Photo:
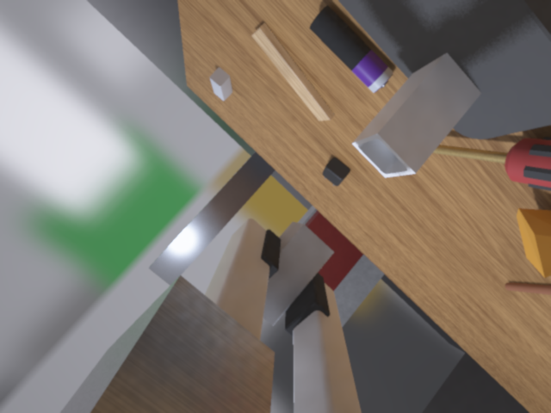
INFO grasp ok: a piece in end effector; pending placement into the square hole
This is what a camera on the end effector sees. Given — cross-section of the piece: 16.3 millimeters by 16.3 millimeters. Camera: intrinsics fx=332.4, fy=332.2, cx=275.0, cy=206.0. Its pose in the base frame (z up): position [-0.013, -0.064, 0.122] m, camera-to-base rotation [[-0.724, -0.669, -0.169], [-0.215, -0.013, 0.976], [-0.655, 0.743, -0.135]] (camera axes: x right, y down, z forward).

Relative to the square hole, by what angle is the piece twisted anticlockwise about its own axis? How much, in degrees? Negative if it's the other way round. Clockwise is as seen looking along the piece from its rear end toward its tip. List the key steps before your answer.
Across its tip, its midline runs from (297, 222) to (327, 249)
Matched to the square hole, that would run from (297, 222) to (327, 249)
So it's rolled about 0°
Final answer: 0
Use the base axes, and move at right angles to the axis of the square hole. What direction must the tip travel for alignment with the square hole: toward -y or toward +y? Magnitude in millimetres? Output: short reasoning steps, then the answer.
Move to the right ≈ 0.8 mm, along [-0.95, -0.31, 0.00]
Move away from the viewer ≈ 0.2 mm, along [-0.31, 0.95, 0.00]
y: 0.8 × -0.31 + 0.2 × 0.95 = -0.1 mm
Final answer: 0.1 mm -y
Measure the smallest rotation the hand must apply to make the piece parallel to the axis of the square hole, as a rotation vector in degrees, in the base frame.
[0, 0, 0]
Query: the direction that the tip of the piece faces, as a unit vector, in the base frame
[0.00, 0.00, -1.00]
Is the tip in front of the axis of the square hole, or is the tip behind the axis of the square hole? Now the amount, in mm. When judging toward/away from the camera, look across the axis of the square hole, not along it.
0.2 mm in front
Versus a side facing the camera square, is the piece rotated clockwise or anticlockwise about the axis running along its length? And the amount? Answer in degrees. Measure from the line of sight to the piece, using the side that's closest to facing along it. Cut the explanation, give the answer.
18° clockwise
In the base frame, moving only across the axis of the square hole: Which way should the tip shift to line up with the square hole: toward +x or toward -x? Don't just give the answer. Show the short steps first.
Move to the right ≈ 0.8 mm, along [-0.95, -0.31, 0.00]
Move away from the viewer ≈ 0.2 mm, along [-0.31, 0.95, 0.00]
x: 0.8 × -0.95 + 0.2 × -0.31 = -0.8 mm
Final answer: -x
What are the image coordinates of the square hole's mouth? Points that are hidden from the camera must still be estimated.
(381, 157)
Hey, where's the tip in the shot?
(312, 236)
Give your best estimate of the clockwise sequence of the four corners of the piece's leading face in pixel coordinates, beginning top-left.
(291, 221), (303, 223), (335, 252), (319, 247)
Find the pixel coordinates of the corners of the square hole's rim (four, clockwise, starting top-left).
(356, 145), (378, 137), (409, 170), (384, 174)
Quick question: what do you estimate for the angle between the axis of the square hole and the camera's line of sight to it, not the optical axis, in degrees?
65
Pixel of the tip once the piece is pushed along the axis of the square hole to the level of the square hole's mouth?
(380, 156)
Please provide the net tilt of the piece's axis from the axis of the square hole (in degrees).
0
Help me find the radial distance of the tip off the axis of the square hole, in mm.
0.8
